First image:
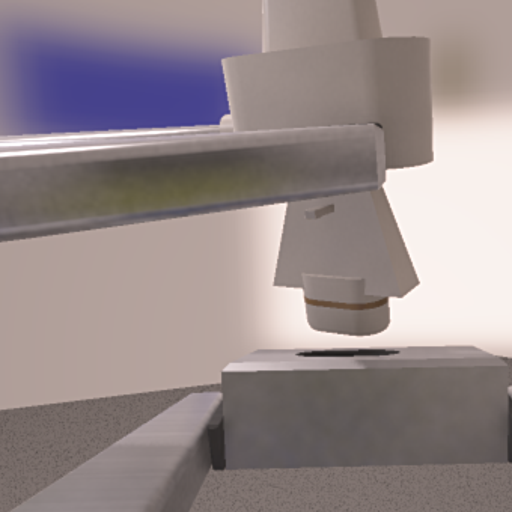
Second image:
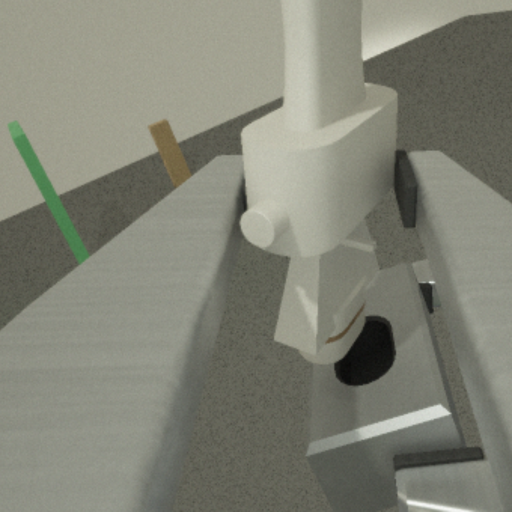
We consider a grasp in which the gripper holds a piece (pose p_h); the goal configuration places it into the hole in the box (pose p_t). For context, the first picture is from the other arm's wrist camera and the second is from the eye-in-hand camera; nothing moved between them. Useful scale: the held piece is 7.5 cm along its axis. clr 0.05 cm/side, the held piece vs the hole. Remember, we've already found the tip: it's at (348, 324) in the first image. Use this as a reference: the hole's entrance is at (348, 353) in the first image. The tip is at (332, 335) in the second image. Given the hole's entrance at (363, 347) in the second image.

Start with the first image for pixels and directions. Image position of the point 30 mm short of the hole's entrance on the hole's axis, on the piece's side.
(344, 193)
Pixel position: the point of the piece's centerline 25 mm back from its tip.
(336, 197)
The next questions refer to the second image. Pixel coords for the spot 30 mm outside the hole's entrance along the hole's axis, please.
(312, 225)
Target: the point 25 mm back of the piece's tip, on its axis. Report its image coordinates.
(329, 229)
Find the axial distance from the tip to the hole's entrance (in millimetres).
5
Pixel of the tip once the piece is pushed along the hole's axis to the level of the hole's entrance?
(340, 354)
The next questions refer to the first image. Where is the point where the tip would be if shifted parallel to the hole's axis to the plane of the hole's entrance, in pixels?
(349, 350)
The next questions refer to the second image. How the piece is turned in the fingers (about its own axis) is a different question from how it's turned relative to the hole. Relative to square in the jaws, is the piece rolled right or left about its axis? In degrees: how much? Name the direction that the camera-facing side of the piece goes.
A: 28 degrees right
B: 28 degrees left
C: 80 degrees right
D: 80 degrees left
B
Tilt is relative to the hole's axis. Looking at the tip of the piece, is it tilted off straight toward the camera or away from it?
Away
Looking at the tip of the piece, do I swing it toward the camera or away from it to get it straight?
Toward
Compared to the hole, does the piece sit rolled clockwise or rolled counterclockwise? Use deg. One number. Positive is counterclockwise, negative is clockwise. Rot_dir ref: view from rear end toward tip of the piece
-28
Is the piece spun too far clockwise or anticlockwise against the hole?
clockwise
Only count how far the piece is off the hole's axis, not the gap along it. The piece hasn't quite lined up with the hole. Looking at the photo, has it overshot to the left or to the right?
It has overshot to the left.
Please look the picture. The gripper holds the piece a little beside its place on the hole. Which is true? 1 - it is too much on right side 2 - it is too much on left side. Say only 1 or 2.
2
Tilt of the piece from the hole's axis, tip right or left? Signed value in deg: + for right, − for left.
-18
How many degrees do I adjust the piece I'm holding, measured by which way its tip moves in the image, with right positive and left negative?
18°
